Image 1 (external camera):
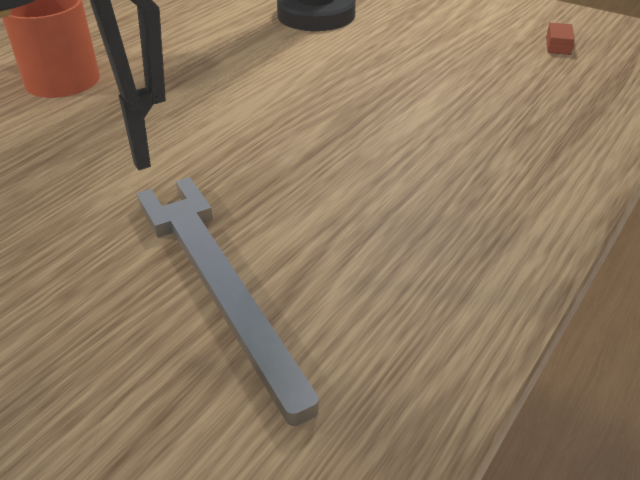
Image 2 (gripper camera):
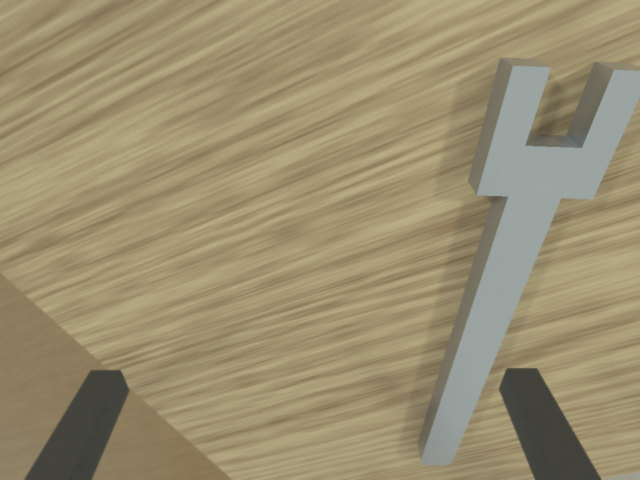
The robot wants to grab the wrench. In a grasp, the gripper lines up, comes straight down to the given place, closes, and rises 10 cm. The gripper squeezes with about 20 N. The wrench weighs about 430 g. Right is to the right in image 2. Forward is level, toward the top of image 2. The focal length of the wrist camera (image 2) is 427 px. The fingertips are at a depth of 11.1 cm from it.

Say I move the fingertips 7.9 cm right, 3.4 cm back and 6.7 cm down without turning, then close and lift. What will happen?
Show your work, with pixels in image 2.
Open fingertips: (384, 301) and (611, 299)
Their height above the table: 0.8 cm
Way in: clear.
The fingers overlap it by 0.3 cm from their tips.
Width at the pads: 1.8 cm
Once gripped, the pads press on it head-on.
Weight: about 430 g
Center of mass: (486, 308), 0.7 cm horizontally from the middle of where it's gripped
The pads can hold that.
Answer: It's held firmly, and lifts cleanly.

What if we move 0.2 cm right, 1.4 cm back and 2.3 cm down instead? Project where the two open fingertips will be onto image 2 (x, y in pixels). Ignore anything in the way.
(168, 347) and (472, 345)

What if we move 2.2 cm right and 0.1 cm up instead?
(210, 385) and (591, 383)

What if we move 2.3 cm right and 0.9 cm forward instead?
(210, 359) and (604, 357)

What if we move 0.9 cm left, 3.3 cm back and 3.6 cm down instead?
(161, 357) and (424, 355)
